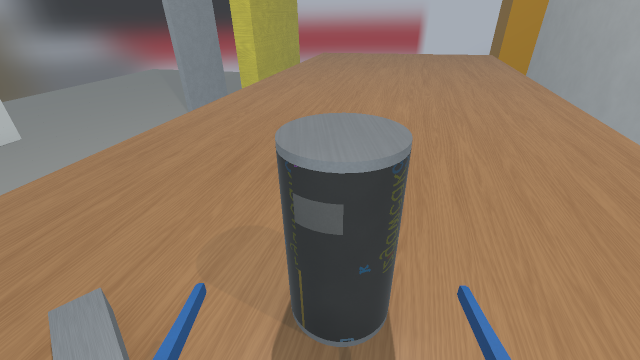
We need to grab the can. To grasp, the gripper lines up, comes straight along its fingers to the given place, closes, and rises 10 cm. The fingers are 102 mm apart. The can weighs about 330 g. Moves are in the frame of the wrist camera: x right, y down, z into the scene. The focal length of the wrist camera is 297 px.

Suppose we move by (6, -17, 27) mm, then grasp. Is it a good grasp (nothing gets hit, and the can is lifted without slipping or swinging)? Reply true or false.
false

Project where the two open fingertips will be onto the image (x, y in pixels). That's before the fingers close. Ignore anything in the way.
(238, 234) and (446, 234)

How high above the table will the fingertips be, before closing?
78 mm
